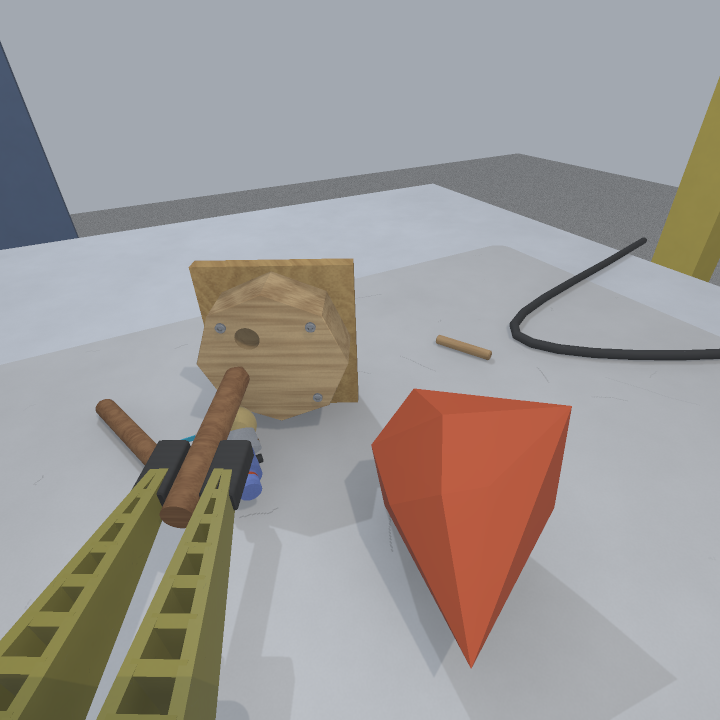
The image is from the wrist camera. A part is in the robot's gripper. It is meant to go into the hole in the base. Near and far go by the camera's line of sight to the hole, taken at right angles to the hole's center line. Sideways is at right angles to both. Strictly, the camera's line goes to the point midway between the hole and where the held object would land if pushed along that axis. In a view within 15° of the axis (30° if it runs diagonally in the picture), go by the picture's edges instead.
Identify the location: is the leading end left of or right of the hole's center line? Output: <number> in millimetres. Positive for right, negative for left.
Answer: 2.8

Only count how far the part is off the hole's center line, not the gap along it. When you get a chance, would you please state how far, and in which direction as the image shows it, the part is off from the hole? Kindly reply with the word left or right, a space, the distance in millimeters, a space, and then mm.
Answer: right 2.8 mm

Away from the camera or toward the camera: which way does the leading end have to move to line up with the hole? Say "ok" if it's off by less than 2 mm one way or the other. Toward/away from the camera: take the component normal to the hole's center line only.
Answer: toward

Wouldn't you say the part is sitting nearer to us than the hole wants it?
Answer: No

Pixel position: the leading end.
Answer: (241, 368)

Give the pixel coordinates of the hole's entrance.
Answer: (246, 339)

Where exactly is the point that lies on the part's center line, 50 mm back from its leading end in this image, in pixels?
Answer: (204, 455)

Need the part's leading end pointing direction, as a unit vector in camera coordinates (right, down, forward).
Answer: [0.03, -0.57, 0.82]

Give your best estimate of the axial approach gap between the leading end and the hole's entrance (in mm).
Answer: 17.1 mm

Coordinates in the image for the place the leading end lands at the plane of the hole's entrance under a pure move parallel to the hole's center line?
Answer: (250, 347)

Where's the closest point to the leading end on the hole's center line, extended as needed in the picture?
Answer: (237, 360)

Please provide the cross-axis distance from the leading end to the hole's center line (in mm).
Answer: 4.5 mm
